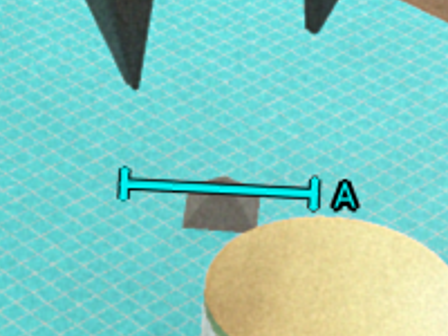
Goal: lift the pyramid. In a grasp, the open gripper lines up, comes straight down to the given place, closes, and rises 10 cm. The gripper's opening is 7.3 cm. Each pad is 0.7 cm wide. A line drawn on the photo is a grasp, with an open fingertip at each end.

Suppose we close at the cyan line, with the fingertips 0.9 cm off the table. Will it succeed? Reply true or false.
false
